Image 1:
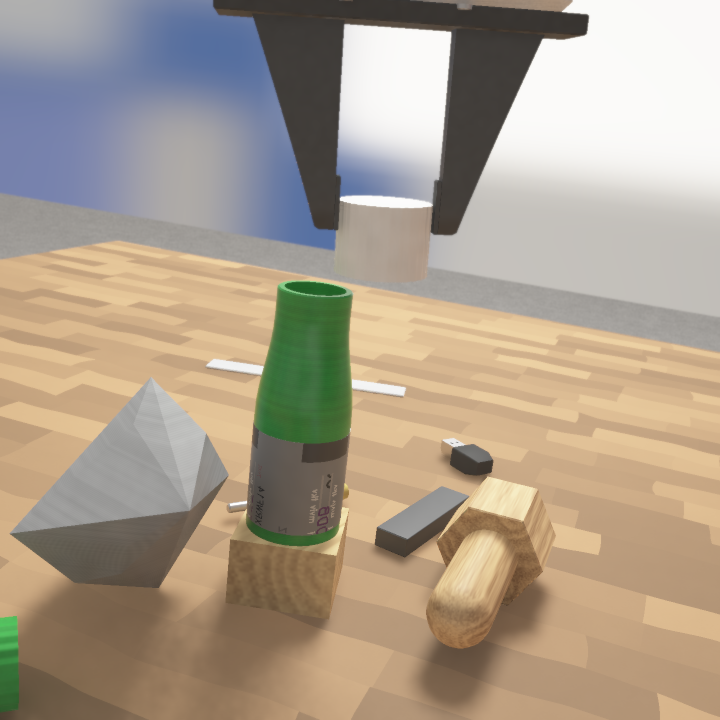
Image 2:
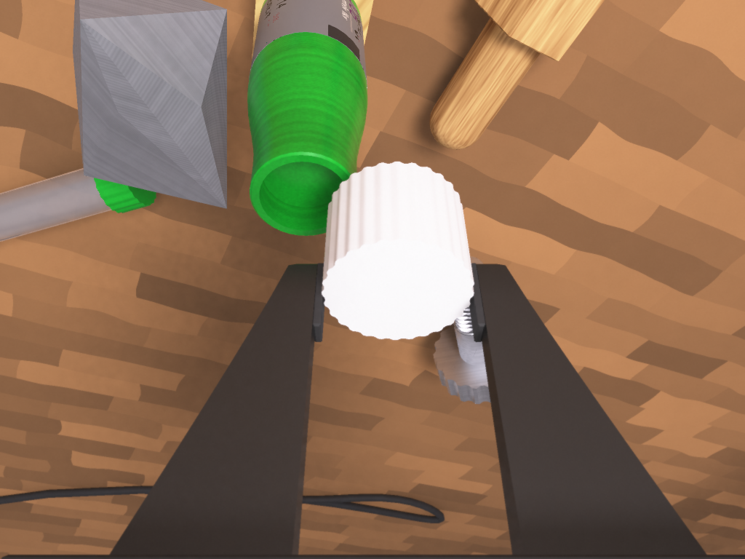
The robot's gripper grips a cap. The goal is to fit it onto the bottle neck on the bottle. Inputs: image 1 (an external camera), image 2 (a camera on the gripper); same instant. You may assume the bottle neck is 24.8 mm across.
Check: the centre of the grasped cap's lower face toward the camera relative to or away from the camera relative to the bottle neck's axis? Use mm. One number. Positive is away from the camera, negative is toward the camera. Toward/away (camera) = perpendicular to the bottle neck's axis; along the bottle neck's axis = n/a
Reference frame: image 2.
0
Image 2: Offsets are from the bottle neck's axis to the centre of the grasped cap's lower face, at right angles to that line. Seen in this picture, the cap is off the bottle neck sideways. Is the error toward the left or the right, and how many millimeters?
Toward the right, 20 mm
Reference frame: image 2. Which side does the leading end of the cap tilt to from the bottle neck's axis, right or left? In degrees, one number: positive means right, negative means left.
3
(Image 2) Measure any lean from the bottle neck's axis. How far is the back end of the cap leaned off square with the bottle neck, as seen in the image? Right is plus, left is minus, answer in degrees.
-3°
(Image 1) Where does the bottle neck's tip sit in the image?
(315, 288)
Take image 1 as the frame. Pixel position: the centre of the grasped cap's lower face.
(380, 273)
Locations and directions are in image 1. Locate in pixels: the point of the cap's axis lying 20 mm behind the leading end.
(384, 211)
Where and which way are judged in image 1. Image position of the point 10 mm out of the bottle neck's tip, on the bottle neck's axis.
(318, 258)
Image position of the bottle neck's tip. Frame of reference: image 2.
(304, 197)
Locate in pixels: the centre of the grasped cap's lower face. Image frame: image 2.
(394, 216)
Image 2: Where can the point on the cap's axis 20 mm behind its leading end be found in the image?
(397, 282)
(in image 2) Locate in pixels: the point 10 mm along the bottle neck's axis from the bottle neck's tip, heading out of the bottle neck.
(302, 227)
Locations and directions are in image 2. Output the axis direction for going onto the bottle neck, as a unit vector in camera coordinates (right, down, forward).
[-0.05, -0.74, 0.67]
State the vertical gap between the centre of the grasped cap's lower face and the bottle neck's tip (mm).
7 mm
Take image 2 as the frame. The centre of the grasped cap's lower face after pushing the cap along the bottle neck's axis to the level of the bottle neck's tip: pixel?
(392, 196)
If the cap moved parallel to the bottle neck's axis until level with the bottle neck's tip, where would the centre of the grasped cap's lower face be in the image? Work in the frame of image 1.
(377, 294)
